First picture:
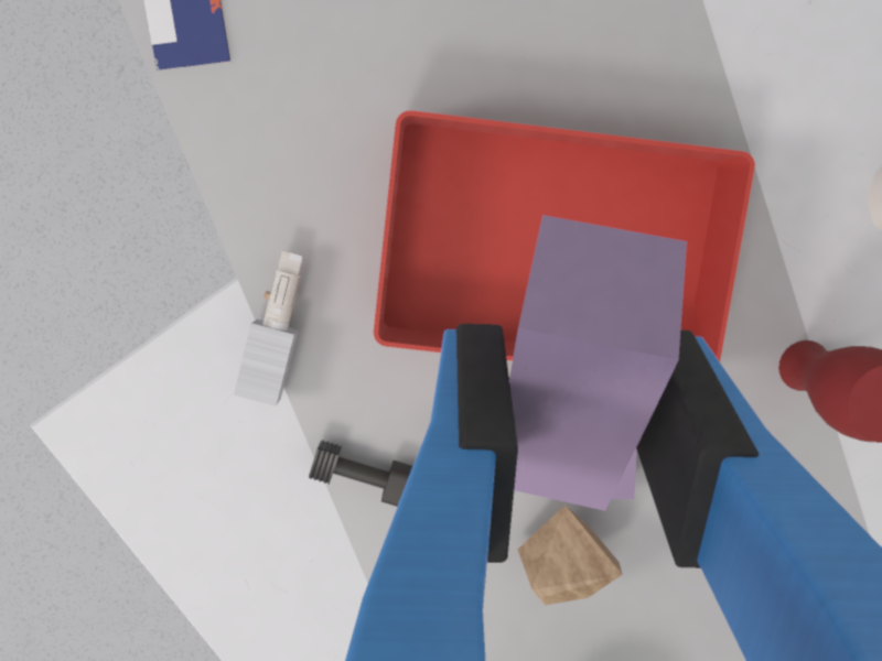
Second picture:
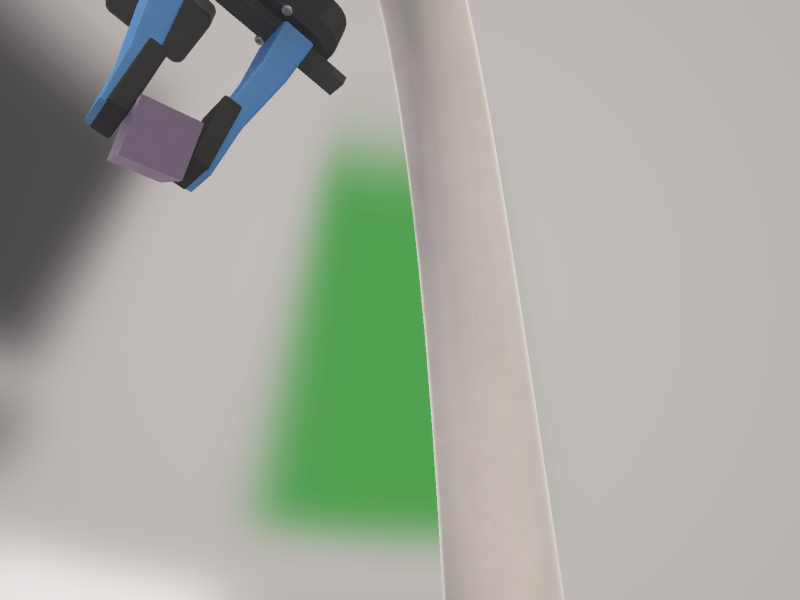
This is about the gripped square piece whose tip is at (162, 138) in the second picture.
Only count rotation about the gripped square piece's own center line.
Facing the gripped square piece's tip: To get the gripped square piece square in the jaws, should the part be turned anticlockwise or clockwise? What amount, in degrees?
clockwise, 12°

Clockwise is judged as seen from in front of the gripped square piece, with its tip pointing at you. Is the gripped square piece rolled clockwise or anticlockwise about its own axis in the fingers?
anticlockwise

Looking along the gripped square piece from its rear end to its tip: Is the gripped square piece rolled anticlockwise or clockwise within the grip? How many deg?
clockwise, 12°
